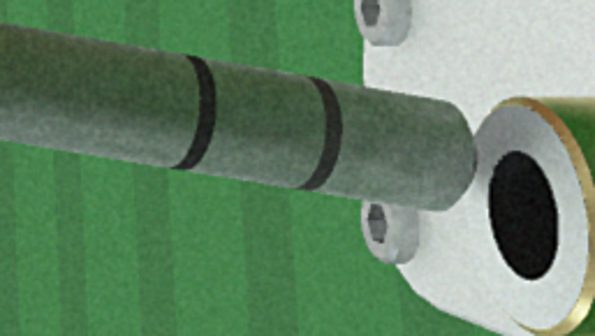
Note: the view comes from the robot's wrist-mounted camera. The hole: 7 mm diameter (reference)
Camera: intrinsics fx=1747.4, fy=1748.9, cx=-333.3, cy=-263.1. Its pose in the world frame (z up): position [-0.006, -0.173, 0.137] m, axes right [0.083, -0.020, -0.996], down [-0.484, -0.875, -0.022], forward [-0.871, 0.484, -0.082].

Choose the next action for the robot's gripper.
Tilt the grasped object's tail end 8° toward the bottom of the picture and 6° away from the viewer, pivoting on its tip. Shift the grasped object 3.1 mm toward the bottom of the picture and 2.9 mm toward the viewer. Then guide it straight in.
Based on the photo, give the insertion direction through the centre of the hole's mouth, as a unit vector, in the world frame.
[0.00, 0.00, -1.00]
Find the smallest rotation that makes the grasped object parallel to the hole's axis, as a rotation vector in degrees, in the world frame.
[7, -8, 0]
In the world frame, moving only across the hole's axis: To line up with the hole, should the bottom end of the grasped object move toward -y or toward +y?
-y
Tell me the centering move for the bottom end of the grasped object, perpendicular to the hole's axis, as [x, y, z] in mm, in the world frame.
[2.0, -3.7, 0.0]
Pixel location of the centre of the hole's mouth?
[523, 215]
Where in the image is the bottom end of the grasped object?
[453, 158]
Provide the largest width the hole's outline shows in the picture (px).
132
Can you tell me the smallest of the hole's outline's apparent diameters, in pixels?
69
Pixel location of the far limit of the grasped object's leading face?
[430, 158]
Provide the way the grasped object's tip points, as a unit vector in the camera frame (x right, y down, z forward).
[0.97, 0.19, 0.15]
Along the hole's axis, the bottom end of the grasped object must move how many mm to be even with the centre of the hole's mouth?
2.1 mm
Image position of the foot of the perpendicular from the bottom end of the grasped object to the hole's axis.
[486, 215]
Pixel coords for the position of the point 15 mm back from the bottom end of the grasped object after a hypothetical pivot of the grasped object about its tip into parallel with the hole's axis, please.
[200, 157]
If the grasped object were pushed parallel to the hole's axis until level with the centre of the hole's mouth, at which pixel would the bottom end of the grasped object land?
[489, 158]
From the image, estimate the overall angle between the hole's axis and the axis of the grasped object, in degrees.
11
